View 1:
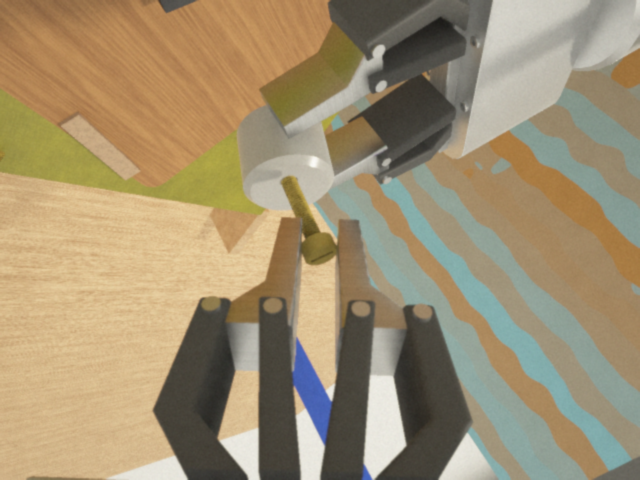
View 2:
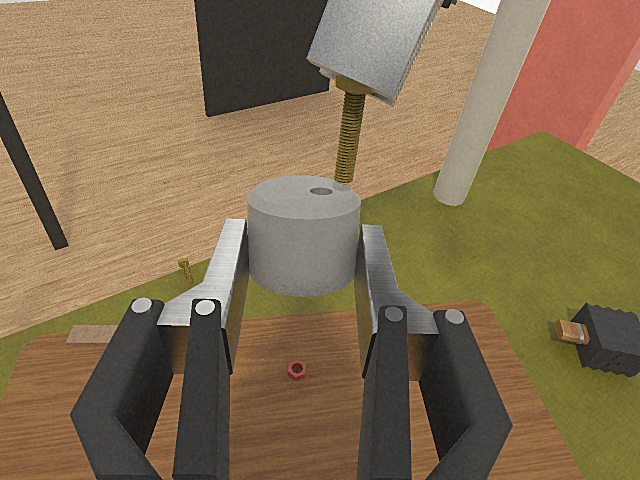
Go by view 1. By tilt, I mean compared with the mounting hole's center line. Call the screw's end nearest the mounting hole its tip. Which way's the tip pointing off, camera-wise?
Away from the camera.
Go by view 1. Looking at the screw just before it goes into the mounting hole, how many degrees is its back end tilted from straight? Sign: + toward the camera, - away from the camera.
+4°
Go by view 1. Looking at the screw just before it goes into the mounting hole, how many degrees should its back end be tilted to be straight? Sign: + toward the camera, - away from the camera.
-4°
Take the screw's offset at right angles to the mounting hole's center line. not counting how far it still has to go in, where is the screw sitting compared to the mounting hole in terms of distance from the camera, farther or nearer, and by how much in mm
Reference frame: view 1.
nearer, 6.6 mm
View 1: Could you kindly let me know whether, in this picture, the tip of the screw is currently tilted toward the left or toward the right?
The tip is tilted toward the left.
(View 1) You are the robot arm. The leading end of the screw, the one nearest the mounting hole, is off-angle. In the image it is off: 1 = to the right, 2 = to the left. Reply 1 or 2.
2
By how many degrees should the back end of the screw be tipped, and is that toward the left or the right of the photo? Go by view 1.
11°, toward the left.
